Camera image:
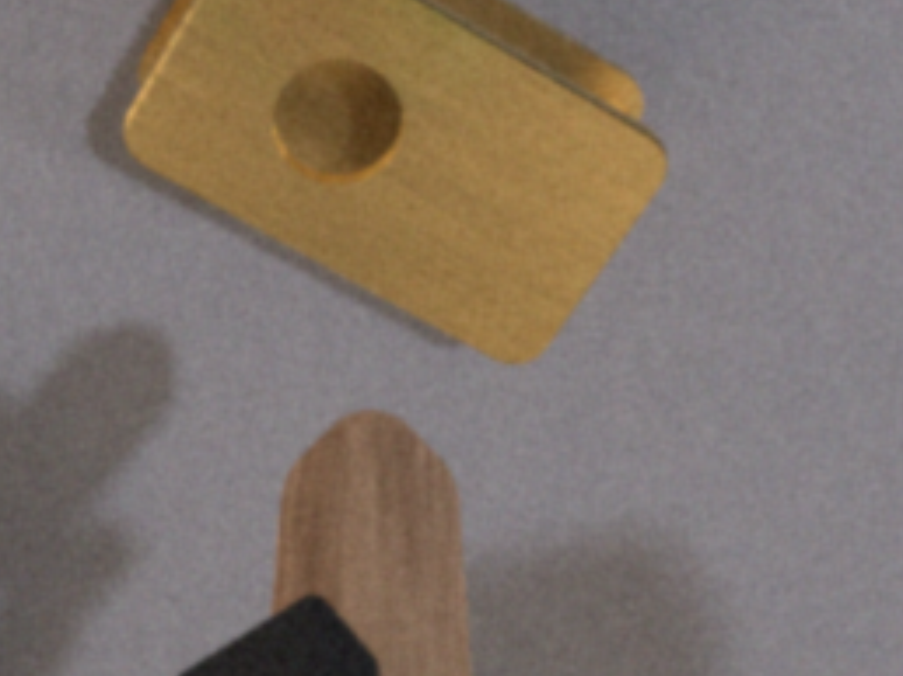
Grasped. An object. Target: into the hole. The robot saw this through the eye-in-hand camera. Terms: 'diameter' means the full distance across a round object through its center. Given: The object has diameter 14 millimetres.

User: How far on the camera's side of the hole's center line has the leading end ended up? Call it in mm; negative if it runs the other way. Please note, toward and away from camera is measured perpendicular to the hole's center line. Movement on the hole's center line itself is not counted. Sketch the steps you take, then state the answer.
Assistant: Leading end at (370, 456), hole at (338, 122)
Gap along the axis ≈ 72.4 mm
Pushed straight in, it lands at (357, 155)
Its miss has a component of 33.8 px away from the camera
Scale that way ≈ 8.55 px/mm
Offset = 33.8 / 8.55 = 4.0 mm
Final answer: -4.0
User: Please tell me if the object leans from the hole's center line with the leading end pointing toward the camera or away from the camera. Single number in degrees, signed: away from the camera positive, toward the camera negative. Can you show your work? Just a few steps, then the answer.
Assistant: If it were straight, the object would be seen about 27° from end-on
It's seen about 28° from end-on
Its back end leans 28 - 27 = 1° away from the camera, so its leading end points toward the camera
Final answer: -1
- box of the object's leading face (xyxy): [318, 410, 422, 502]
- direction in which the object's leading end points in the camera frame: [0.00, -0.42, 0.91]
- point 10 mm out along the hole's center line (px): (338, 153)
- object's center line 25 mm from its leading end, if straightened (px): (377, 619)
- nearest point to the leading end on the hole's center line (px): (343, 413)
